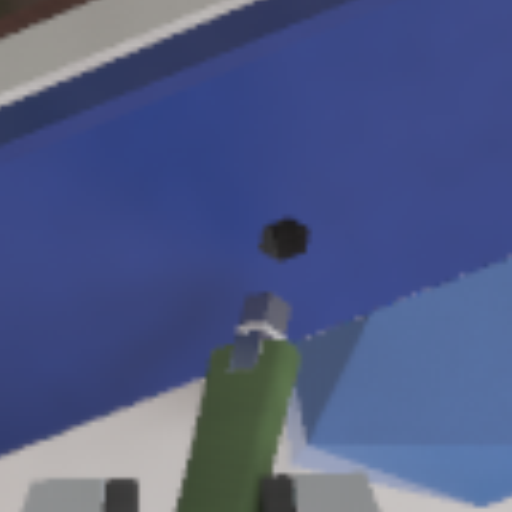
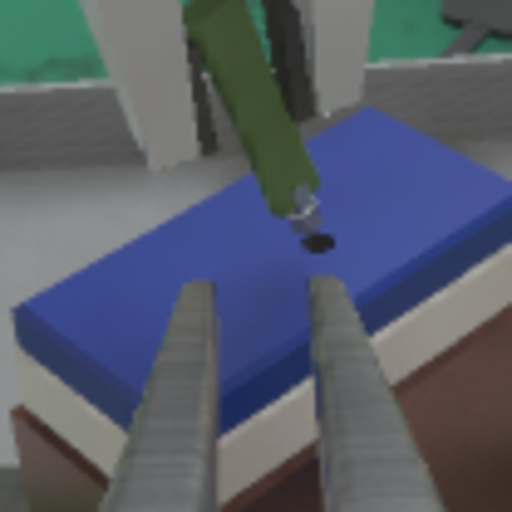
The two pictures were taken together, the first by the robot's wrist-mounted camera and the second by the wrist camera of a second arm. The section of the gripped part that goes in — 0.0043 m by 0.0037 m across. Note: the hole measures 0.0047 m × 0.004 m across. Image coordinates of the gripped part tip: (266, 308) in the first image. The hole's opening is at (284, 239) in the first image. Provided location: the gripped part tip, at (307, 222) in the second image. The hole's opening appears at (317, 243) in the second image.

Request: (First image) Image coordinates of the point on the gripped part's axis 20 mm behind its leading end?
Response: (221, 500)
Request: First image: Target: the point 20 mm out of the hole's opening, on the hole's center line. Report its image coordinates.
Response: (325, 394)
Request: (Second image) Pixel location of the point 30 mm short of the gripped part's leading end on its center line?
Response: (233, 55)
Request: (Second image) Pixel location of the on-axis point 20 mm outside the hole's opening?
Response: (313, 108)
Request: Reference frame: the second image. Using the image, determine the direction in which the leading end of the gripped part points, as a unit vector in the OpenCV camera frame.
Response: [0.27, 0.59, 0.76]
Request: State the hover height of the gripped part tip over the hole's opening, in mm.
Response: 5.8 mm
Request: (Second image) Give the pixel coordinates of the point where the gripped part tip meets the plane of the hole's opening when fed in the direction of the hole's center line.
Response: (308, 259)
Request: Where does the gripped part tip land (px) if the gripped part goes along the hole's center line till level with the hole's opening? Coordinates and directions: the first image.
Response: (256, 266)
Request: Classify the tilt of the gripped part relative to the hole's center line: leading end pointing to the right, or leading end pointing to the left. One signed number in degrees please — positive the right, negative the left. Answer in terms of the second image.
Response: 13
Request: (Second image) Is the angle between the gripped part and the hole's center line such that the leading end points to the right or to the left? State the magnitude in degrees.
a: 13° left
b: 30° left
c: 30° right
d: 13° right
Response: d
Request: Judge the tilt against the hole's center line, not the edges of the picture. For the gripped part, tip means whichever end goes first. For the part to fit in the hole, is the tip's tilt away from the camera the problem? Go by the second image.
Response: Yes
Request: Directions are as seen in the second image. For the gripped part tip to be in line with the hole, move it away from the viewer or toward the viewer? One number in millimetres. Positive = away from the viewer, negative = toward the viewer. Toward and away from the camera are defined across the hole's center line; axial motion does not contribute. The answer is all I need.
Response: 3.2
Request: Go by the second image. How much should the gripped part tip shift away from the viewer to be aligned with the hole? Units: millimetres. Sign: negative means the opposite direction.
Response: 3.2
